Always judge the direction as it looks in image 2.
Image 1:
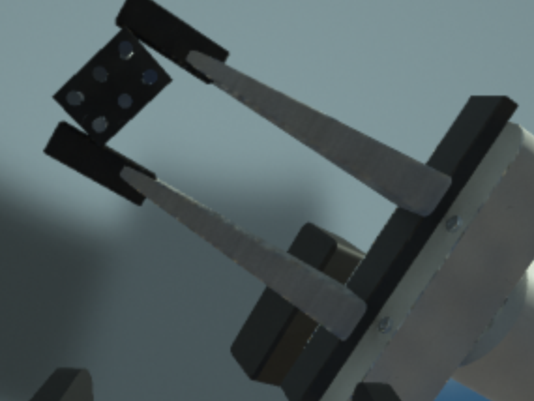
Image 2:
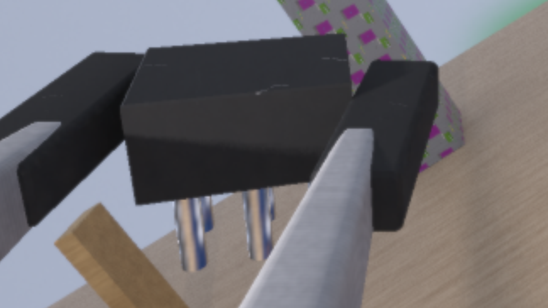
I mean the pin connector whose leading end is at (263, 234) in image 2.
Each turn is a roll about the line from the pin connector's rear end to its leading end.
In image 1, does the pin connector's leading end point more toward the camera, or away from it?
toward

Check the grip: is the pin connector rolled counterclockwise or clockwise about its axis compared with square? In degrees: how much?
17° counterclockwise
